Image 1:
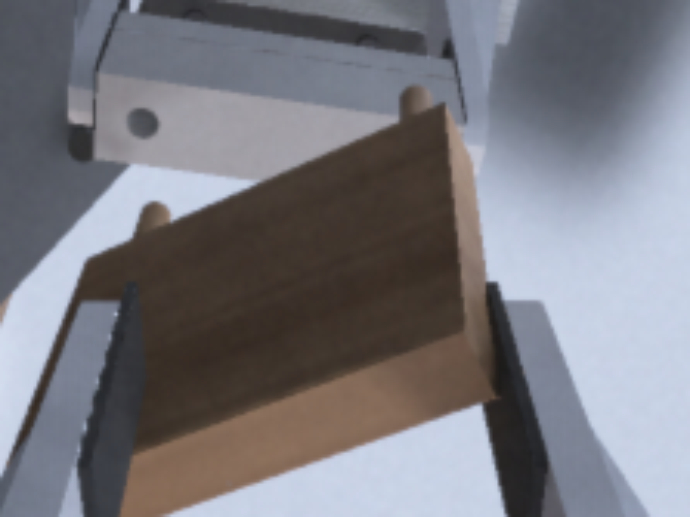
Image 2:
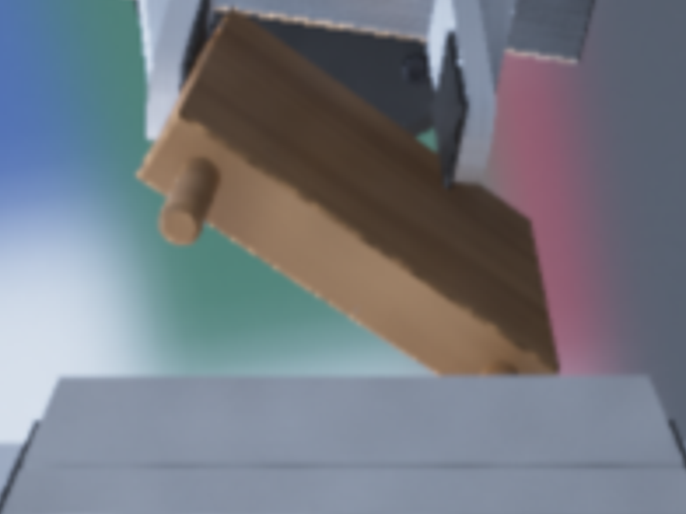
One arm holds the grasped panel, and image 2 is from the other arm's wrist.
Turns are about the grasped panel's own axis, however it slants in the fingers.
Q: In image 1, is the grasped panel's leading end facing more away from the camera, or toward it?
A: away
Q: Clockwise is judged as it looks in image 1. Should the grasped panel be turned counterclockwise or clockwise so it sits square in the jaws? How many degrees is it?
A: 27° clockwise
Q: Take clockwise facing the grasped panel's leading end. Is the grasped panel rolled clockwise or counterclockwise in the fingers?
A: clockwise
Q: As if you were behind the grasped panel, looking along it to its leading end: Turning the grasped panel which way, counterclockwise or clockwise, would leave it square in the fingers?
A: clockwise
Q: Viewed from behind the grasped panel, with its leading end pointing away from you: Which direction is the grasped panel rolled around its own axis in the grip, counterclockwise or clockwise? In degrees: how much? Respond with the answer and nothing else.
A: 27° counterclockwise
